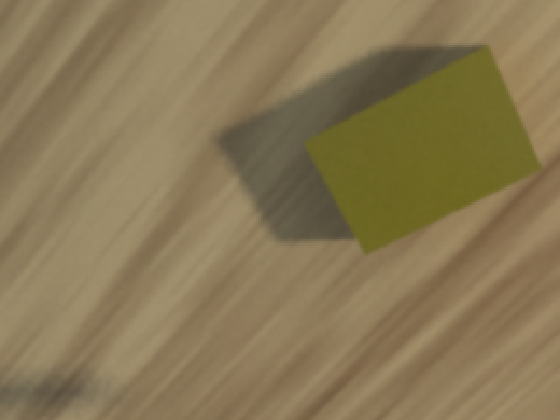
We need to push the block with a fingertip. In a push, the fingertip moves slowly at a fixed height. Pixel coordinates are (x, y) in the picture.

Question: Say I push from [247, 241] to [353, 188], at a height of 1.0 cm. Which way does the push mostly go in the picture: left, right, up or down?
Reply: right

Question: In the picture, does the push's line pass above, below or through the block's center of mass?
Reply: Through it

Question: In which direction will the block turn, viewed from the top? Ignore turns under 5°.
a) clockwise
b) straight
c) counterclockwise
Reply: b
